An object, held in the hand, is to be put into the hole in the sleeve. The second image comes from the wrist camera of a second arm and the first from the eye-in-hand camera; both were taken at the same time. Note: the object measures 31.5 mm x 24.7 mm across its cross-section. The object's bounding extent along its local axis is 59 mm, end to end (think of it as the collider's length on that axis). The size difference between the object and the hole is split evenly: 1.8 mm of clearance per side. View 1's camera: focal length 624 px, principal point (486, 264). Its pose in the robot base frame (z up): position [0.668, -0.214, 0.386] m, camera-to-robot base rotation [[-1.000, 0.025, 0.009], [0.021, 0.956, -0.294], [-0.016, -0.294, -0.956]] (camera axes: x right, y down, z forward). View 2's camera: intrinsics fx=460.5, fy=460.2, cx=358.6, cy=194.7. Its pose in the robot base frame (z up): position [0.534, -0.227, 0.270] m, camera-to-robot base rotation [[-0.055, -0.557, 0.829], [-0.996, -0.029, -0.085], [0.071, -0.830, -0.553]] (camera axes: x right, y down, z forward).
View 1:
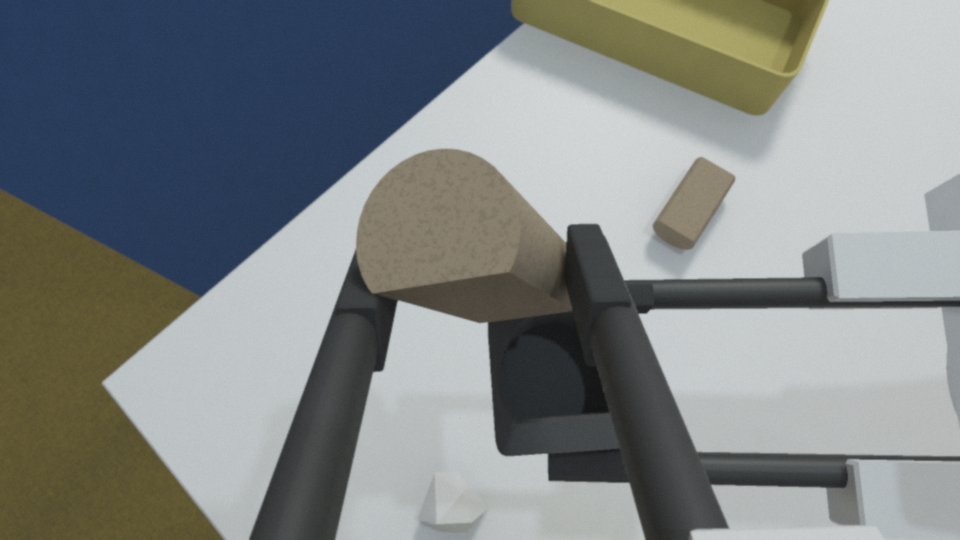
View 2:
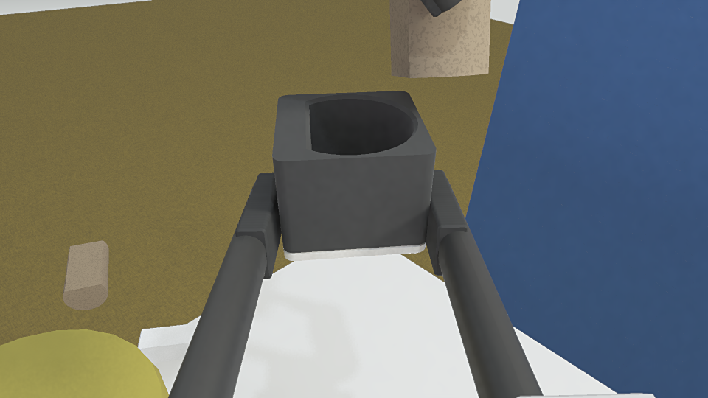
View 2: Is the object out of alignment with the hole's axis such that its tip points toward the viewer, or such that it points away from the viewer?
Toward

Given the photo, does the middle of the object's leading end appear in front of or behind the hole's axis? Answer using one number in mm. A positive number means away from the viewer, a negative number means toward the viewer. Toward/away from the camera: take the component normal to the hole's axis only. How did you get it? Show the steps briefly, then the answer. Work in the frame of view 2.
Tip at (430, 75), hole at (349, 121)
Gap along the axis ≈ 8.3 mm
Pushed straight in, it lands at (428, 102)
Its miss has a component of 21.1 px away from the viewer
Scale that way ≈ 1.49 px/mm
Offset = 21.1 / 1.49 = 14.2 mm
Final answer: 14.2

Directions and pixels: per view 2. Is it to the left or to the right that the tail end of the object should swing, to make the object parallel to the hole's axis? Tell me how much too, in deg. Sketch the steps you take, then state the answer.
Tip at (430, 75)
10 mm back along its center line: (430, 38)
If it were straight, that would be at (434, 39)
The difference has a component of 2.6 px to the left
At about 3.67 px/mm, that's 2.6 / 3.67 = 0.7 mm
Its tail end leans asin(0.7 / 10) = 4° that way, so its tip points to the right
Final answer: 4 deg right

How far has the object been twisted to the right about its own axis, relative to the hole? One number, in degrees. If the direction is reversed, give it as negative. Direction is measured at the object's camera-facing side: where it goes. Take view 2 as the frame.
1

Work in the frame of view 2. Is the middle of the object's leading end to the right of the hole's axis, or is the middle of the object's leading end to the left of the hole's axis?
Right

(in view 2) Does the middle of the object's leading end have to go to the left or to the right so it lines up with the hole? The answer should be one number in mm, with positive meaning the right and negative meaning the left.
-21.9
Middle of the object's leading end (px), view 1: (522, 283)
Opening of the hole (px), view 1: (565, 375)
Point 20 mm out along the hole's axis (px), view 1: (576, 370)
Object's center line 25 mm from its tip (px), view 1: (493, 266)
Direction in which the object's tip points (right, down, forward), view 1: [0.32, 0.18, 0.93]
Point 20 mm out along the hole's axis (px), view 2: (348, 47)
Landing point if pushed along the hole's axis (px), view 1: (520, 289)

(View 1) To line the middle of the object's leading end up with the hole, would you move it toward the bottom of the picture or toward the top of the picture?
Down
